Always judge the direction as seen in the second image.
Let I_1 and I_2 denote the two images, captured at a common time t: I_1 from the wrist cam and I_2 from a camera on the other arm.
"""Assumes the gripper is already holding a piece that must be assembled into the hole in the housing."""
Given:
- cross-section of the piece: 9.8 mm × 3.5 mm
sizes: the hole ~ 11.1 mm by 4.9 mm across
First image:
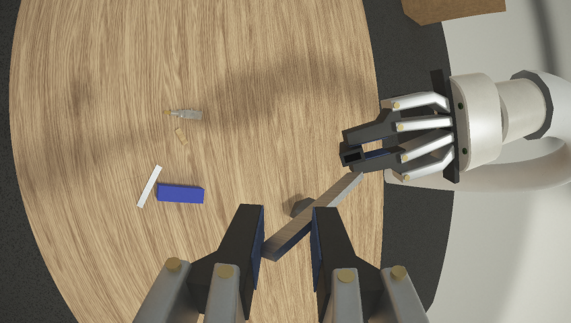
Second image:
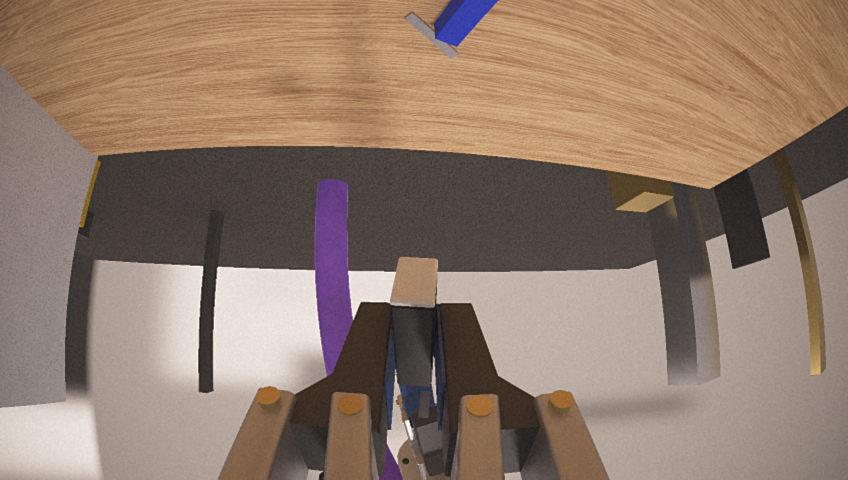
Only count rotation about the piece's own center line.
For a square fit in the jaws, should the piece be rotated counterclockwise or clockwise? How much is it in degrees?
counterclockwise, 27 deg
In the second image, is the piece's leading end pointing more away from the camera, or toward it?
toward
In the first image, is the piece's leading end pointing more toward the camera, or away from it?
away
